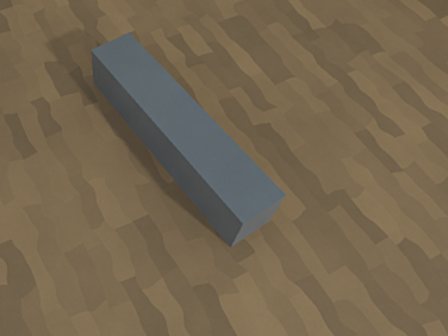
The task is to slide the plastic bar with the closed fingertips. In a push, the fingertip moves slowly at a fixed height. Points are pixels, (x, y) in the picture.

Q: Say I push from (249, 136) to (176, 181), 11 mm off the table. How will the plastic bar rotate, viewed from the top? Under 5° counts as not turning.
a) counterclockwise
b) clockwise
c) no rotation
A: b
